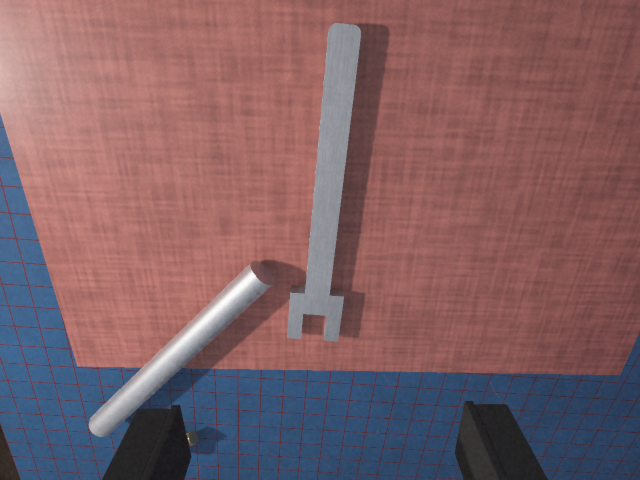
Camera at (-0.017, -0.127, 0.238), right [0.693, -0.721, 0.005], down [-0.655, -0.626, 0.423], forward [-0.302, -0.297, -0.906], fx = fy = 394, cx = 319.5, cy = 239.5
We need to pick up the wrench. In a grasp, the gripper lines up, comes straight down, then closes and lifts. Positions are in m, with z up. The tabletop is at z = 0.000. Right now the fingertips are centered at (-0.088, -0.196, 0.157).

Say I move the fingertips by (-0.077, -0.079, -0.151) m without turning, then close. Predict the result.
The fingers miss it, and close on air.

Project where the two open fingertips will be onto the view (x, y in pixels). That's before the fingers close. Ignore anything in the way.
(272, 360) and (377, 359)

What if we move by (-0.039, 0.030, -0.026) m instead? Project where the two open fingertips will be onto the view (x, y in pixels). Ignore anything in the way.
(75, 383) and (298, 380)

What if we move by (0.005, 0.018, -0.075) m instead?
(209, 261) and (387, 258)
